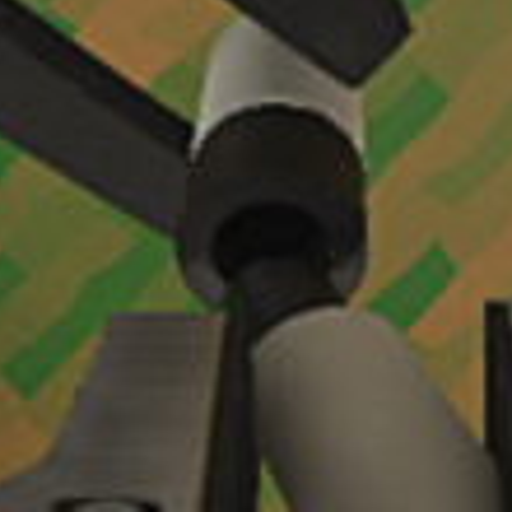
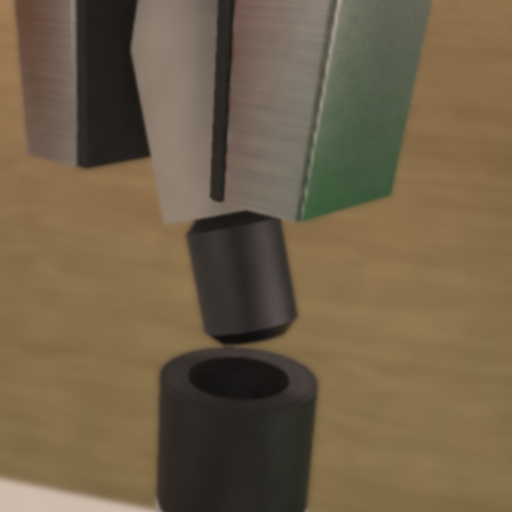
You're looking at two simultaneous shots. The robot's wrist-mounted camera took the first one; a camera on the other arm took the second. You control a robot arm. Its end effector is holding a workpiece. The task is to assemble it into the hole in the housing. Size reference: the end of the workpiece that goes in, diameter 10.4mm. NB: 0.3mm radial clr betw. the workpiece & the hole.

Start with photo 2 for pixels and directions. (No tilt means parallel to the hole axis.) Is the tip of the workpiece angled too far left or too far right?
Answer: Too far right
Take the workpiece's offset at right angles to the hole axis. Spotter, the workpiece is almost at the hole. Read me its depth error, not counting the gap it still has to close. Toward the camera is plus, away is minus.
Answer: -1.8 mm
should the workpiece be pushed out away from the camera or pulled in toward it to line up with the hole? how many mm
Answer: pulled in toward the camera, 1.8 mm
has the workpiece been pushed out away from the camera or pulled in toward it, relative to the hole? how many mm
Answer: pushed out away from the camera, 1.8 mm
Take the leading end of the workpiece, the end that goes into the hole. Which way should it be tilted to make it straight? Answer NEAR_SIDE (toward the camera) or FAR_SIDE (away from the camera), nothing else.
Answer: FAR_SIDE
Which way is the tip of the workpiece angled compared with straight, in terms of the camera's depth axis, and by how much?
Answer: Toward the camera, 12.5°
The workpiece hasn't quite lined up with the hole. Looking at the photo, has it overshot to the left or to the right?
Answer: It has overshot to the right.
